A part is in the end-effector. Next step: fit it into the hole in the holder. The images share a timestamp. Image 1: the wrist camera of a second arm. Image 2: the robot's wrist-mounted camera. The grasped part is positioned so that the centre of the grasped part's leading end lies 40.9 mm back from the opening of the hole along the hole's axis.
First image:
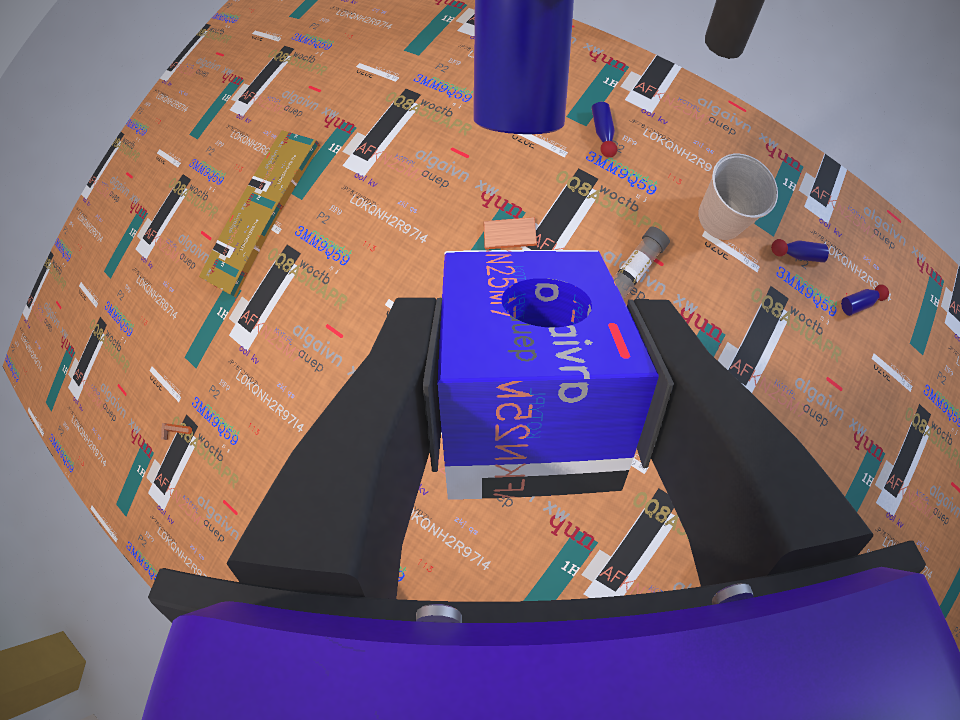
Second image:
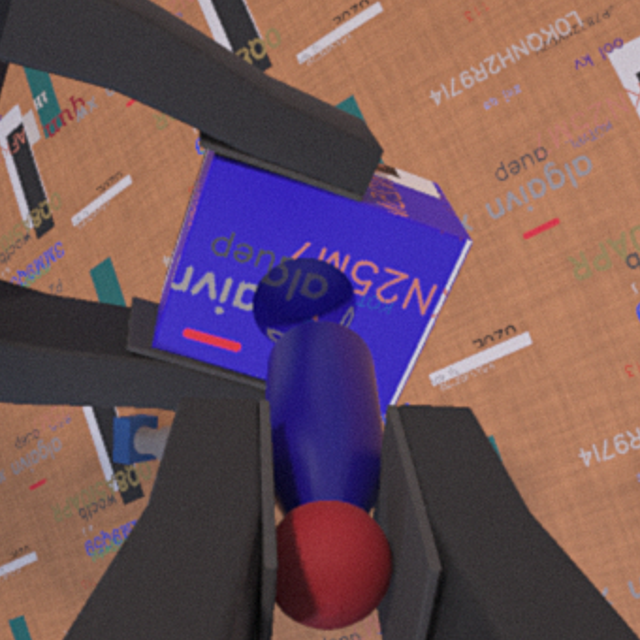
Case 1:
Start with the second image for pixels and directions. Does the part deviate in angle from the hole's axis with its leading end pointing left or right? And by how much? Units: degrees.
3 degrees right
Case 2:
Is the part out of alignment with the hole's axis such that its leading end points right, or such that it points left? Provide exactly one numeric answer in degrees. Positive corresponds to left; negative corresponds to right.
-3
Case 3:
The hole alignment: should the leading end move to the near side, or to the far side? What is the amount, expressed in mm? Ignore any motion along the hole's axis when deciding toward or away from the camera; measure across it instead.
8.5 mm to the far side
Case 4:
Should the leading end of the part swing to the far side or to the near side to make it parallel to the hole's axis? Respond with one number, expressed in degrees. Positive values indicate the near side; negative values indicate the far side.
1
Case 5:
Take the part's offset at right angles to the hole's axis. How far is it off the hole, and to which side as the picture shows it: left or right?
1.2 mm to the right
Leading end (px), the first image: (518, 122)
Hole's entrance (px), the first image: (546, 301)
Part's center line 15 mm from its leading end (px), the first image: (522, 43)
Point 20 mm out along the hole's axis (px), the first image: (553, 219)
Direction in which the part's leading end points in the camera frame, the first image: [-0.02, 0.75, 0.66]
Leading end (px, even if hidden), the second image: (320, 367)
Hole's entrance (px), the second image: (304, 305)
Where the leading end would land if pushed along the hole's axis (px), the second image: (305, 265)
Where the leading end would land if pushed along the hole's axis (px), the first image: (512, 308)
